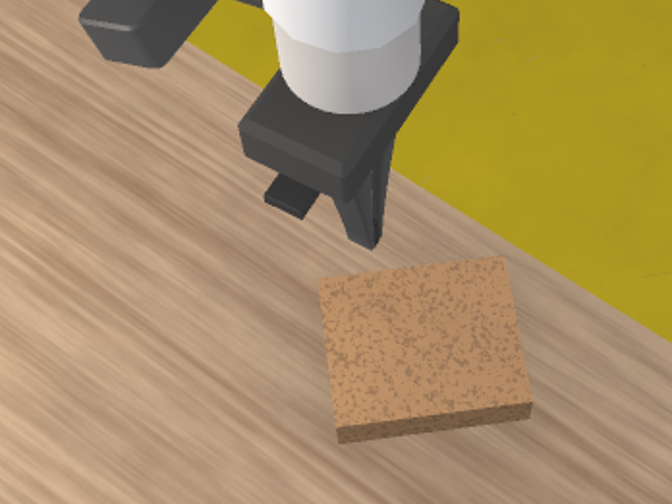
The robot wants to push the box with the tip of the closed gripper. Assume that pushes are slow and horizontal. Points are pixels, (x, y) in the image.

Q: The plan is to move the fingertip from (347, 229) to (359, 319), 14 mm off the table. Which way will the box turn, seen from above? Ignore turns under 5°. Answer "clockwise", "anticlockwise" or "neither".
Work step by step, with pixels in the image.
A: In the image, it goes mostly down.
The center of mass is at (422, 348).
The push's line passes left of the center of mass.
Pushing down, left of the center of mass, turns it counterclockwise.
Answer: anticlockwise
